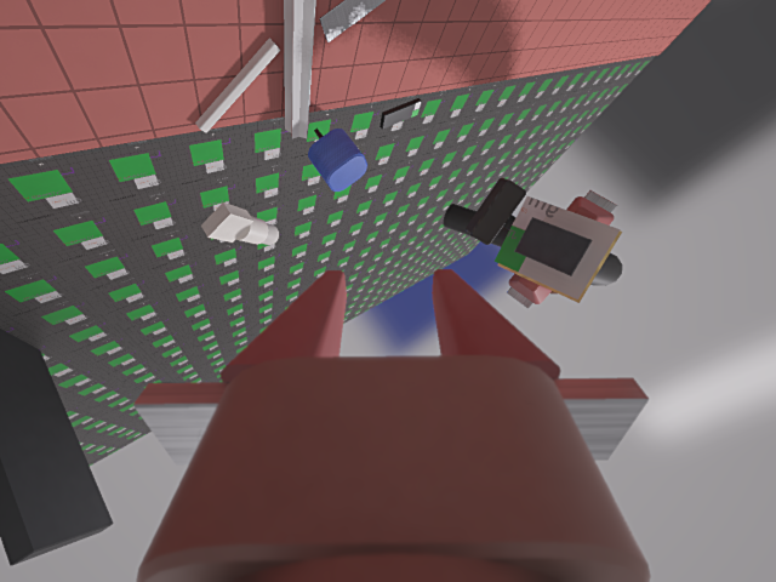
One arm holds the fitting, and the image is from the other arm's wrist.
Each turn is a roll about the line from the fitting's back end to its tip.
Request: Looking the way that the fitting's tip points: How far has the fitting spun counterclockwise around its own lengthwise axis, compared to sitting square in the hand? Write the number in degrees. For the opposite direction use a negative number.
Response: -11
